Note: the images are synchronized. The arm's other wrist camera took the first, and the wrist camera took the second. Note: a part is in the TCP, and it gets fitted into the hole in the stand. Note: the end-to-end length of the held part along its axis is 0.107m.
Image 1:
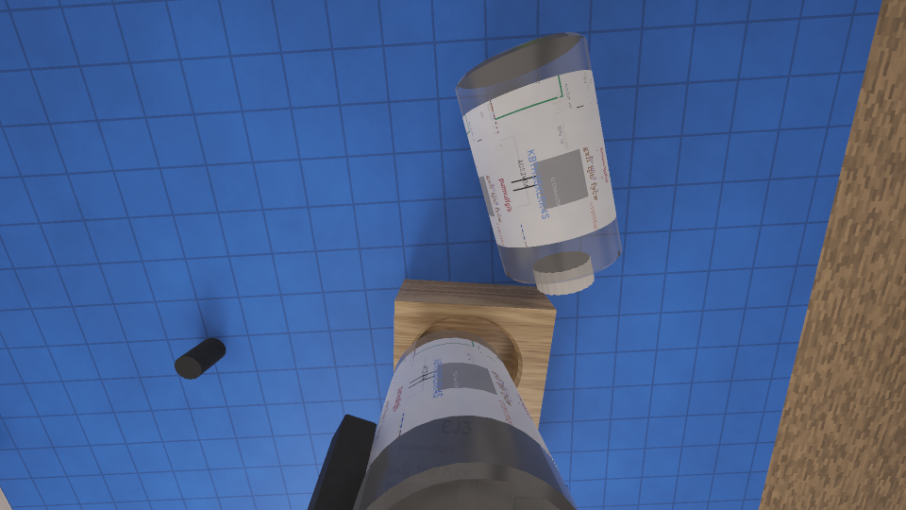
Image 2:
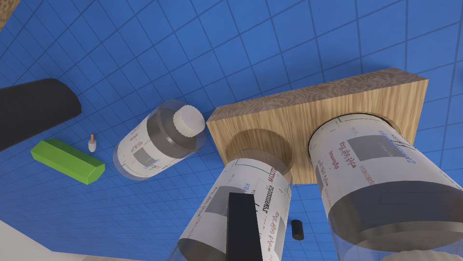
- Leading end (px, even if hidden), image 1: [450, 384]
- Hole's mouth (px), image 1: [463, 368]
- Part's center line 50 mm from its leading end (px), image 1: [456, 452]
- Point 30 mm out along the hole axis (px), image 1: [466, 408]
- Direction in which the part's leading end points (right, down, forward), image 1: [-0.05, -0.07, 1.00]
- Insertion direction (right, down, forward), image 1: [0.00, -0.25, 0.97]
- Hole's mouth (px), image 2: [258, 157]
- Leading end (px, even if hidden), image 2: [259, 173]
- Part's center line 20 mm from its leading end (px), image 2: [252, 191]
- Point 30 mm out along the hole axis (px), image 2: [255, 182]
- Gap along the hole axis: 13.7 mm
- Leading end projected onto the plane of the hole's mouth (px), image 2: [260, 163]
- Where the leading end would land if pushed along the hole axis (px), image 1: [450, 368]
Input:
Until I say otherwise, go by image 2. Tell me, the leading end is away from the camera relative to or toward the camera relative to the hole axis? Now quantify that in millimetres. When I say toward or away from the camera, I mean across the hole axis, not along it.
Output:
Away, 7.0 mm
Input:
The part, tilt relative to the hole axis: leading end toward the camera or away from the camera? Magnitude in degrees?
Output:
Toward, 1°
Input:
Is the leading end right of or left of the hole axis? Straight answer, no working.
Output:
Right
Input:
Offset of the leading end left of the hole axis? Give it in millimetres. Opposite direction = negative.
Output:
-2.5
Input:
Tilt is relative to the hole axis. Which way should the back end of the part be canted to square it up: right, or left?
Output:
It should be canted right.
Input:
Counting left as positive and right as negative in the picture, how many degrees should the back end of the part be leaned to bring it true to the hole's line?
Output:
-11°
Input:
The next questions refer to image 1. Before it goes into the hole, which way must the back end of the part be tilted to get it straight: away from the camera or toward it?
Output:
The back end must be tilted 11° away from the camera.
